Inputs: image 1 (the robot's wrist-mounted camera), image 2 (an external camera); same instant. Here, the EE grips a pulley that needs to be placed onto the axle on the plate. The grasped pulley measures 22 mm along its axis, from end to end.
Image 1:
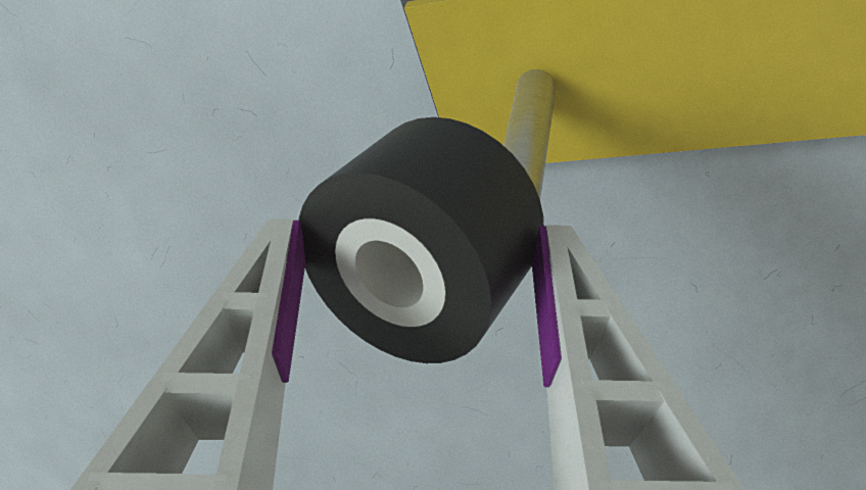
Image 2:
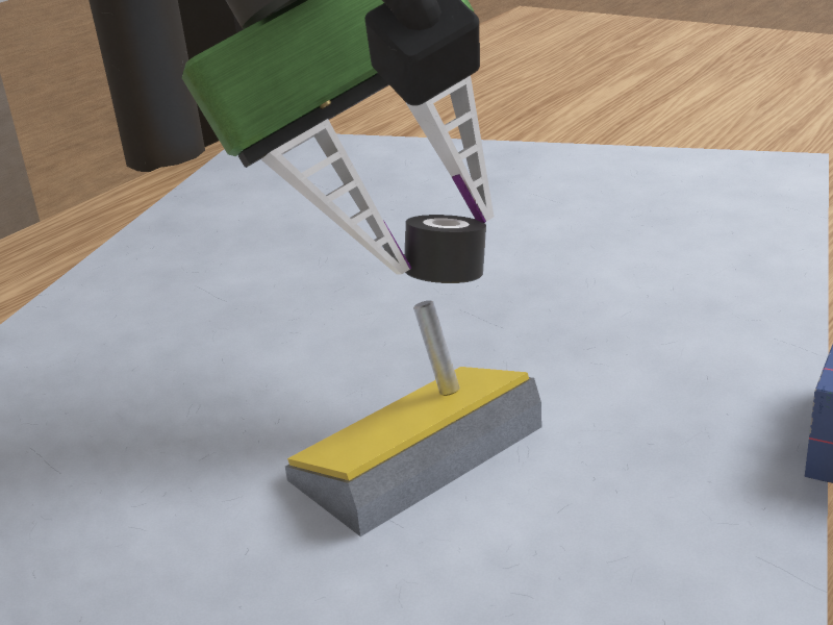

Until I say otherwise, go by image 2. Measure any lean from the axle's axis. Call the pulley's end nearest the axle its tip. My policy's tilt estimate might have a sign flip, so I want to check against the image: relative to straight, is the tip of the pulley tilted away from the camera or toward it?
The tip is tilted away from the camera.
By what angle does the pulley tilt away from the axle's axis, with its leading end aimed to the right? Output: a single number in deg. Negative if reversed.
-19
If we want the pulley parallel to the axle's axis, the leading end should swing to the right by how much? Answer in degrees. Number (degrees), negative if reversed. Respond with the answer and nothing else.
+19
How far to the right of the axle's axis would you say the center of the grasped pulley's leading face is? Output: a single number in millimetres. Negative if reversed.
+12
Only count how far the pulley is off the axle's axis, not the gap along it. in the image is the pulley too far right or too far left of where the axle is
too far right
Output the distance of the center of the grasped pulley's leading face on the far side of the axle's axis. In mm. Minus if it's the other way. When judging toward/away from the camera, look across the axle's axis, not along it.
-4
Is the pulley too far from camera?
No
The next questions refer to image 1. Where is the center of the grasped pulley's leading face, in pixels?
[453, 207]
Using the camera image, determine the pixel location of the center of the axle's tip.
[515, 205]
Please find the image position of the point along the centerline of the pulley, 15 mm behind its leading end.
[410, 252]
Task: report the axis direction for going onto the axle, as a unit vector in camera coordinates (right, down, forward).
[0.20, -0.72, 0.67]
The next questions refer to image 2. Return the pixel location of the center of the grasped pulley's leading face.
[443, 273]
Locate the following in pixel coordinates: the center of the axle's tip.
[422, 303]
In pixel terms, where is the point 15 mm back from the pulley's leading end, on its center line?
[445, 238]
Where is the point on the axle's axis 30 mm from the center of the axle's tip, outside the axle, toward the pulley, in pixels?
[402, 237]
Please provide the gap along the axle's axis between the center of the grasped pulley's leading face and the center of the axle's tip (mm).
11
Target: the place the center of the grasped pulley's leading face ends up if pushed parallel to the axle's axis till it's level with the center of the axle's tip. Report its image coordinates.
[450, 297]
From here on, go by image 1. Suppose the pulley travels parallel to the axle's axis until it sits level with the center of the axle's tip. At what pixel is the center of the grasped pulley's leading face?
[464, 167]
